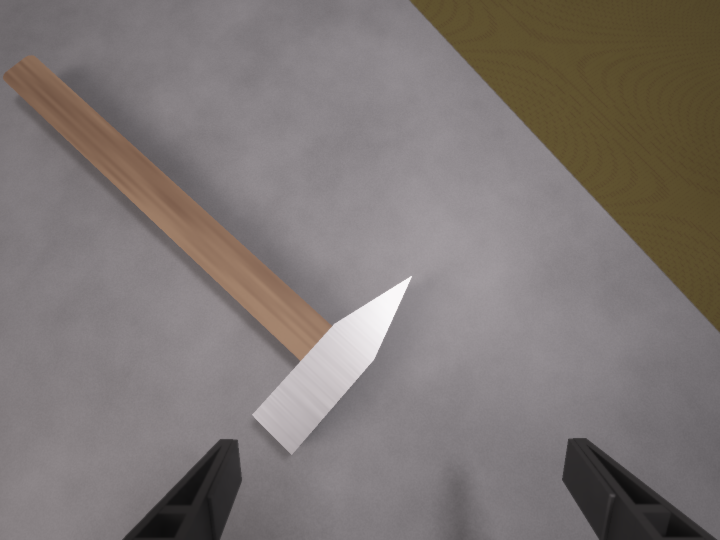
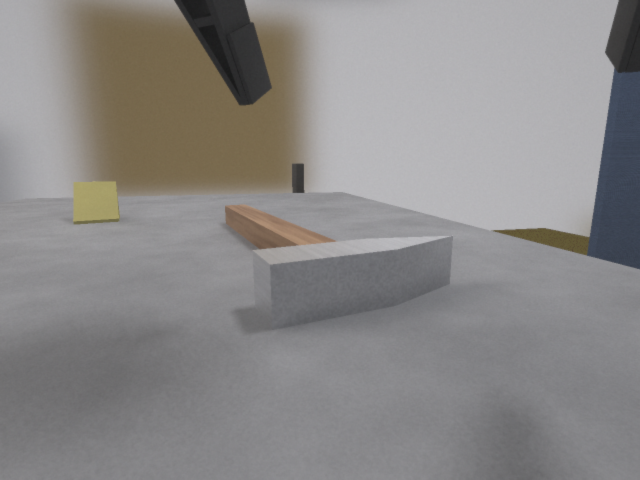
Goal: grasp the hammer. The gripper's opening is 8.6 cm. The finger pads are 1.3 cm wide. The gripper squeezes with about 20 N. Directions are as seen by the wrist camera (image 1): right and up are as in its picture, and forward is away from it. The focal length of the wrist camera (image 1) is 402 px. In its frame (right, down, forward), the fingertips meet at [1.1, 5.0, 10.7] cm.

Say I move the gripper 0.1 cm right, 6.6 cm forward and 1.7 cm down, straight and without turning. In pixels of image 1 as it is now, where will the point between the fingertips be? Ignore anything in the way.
[387, 427]

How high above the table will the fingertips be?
0.4 cm

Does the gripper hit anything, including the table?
Yes

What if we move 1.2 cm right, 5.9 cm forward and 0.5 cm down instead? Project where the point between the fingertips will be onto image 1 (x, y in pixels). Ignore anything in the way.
[415, 404]

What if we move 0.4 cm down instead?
[401, 473]

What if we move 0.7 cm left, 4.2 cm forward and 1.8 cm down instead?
[371, 454]
